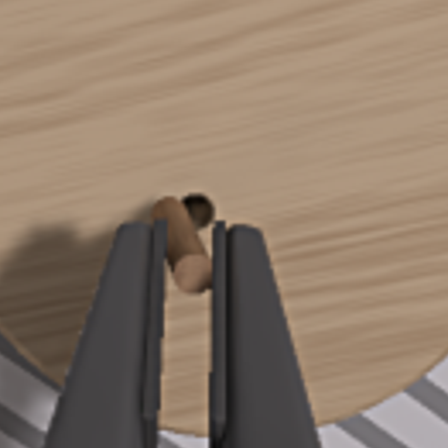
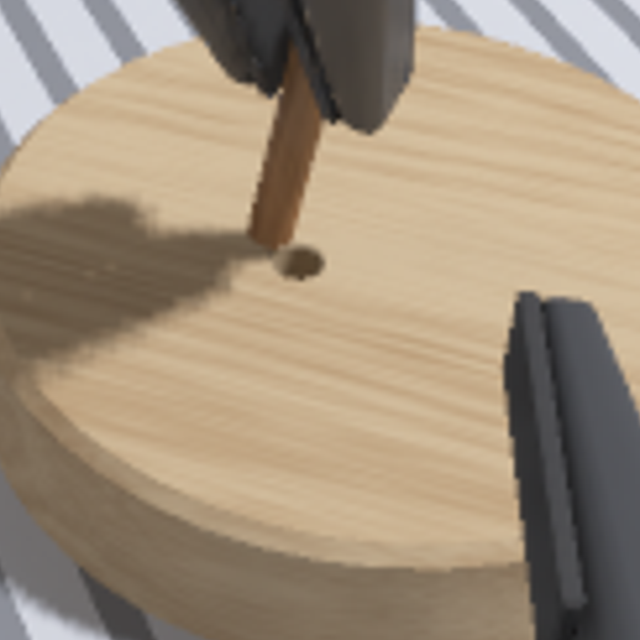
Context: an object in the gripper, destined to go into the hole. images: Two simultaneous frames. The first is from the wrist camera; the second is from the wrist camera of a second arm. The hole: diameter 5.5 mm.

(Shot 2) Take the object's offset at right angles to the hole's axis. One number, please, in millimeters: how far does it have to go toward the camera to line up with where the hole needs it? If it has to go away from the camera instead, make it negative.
+2 mm
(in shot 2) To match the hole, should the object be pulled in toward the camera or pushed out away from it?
Pulled in
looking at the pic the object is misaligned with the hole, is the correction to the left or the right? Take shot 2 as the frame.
to the right
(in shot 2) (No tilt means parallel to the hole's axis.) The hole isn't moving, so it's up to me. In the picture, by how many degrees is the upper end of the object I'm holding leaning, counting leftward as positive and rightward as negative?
-7.2°
